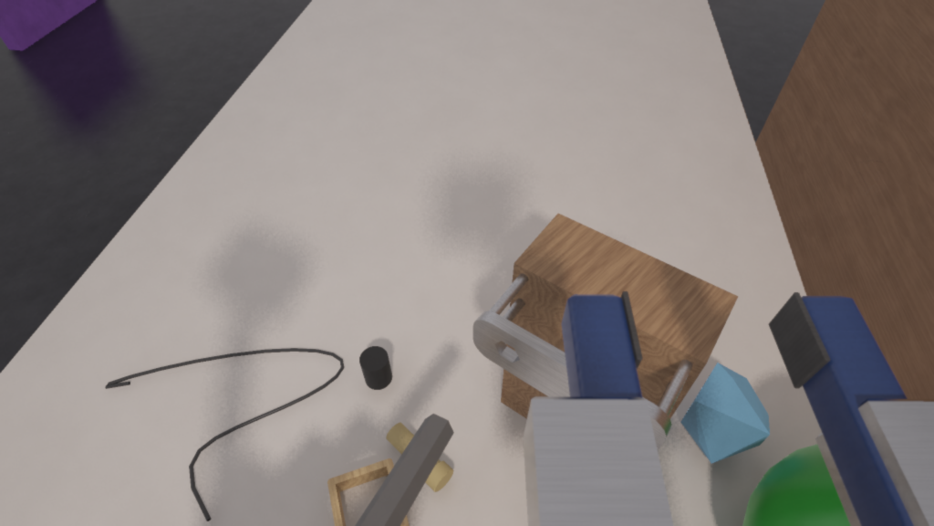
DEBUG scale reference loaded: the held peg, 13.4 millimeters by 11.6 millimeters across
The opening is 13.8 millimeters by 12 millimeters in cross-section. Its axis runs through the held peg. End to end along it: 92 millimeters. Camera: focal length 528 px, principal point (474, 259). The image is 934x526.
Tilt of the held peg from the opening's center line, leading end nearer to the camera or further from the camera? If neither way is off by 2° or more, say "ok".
further
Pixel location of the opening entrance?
(507, 351)
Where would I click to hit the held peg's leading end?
(439, 425)
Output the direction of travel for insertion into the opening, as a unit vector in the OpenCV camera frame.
[0.58, -0.61, 0.54]
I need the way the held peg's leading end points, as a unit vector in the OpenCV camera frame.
[0.40, -0.49, 0.78]
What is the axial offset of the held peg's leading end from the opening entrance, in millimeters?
45.3 mm
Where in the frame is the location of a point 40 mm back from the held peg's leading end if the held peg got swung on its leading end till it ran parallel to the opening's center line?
(372, 510)
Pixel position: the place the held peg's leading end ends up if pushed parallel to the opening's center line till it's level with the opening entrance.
(500, 348)
